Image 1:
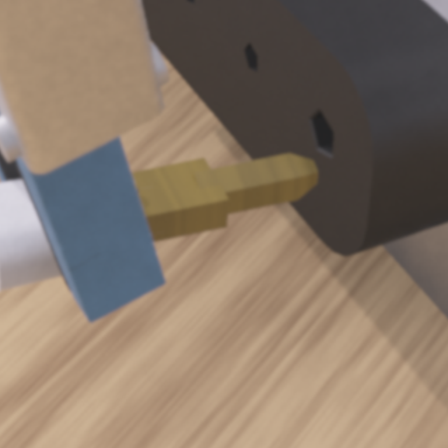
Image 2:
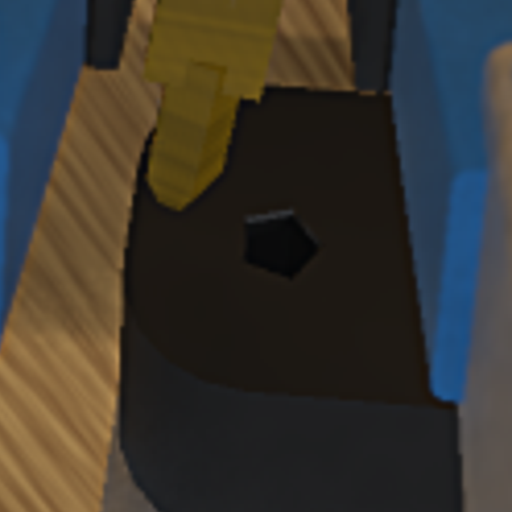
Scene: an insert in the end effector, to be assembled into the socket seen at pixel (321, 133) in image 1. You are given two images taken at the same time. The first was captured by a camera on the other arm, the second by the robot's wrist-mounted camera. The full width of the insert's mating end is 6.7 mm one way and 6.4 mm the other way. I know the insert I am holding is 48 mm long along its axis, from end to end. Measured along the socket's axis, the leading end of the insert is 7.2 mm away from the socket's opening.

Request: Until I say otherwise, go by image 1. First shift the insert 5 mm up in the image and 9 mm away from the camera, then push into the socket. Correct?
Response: Not yet. Swing the insert's tail end 5° down in the image and 4° towards the camera, pivoting on its tip. Then make that move, and push it straight in.
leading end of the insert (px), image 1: (313, 171)
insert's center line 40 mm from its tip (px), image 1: (41, 227)
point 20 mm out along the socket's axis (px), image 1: (202, 170)
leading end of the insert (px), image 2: (175, 194)
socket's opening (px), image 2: (279, 242)
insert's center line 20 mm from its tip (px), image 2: (213, 21)
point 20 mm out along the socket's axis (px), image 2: (295, 72)
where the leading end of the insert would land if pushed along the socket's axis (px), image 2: (172, 252)
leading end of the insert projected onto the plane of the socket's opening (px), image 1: (356, 158)

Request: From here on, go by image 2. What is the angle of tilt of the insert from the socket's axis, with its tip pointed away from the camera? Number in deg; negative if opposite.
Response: 1

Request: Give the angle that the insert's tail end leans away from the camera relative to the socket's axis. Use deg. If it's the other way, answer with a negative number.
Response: -1
